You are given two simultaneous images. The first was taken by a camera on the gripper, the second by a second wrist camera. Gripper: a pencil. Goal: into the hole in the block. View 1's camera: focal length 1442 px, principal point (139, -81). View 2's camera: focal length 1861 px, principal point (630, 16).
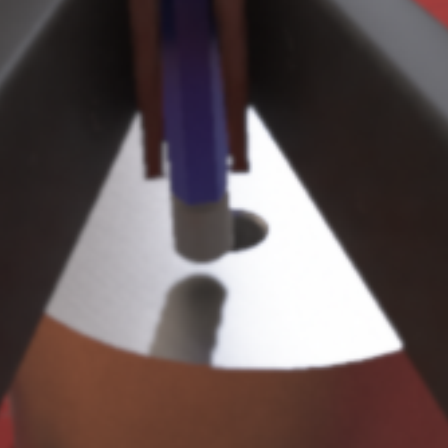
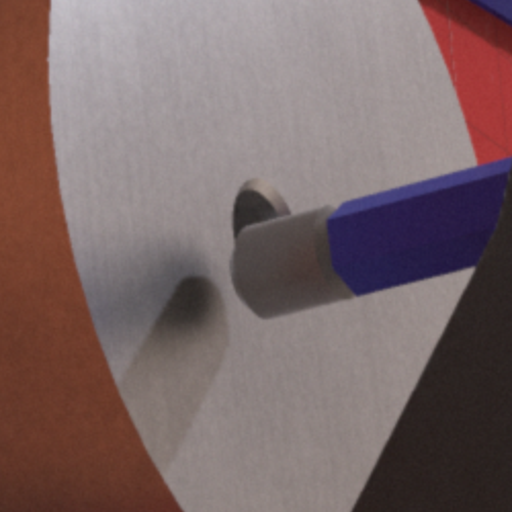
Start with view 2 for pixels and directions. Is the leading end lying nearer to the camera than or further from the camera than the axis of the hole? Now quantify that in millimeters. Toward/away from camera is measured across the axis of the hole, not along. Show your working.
View 2: leading end at (249, 275), hole at (268, 241)
View 1: leading end at (203, 251), hole at (230, 230)
Let g be the gap along the axis, d the offset away from view 2's camera, and s the offset downward in view 2
s ≈ 2.3 mm
In view 2 it looks -2.1 mm out along the axis: 0.88 g + 0.48 d = -2.1
In view 1 it looks -3.5 mm across the axis (right is positive): 0.62 d + 0.78 s = -3.5
Solving: g = 2.3 mm, d = -8.5 mm
=> 8.5 mm nearer
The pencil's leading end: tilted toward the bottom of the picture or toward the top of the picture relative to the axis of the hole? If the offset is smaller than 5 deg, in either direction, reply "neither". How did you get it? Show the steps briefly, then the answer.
Leading end at (249, 275)
10 mm back along its center line: (359, 246)
If it were straight, that would be at (359, 246)
The difference has a component of 0.0 px toward the bottom of the picture
At about 12.83 px/mm, that's 0.0 / 12.83 = 0.0 mm
Its tail end leans asin(0.0 / 10) = 0° that way
=> neither
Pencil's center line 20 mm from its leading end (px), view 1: (194, 112)
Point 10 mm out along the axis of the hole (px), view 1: (226, 164)
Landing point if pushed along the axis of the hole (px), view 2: (223, 282)
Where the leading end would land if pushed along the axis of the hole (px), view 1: (204, 267)
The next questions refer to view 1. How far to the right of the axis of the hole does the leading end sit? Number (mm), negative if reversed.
-3.6
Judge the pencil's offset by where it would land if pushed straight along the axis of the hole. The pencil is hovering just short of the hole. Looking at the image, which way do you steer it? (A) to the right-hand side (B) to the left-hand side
A
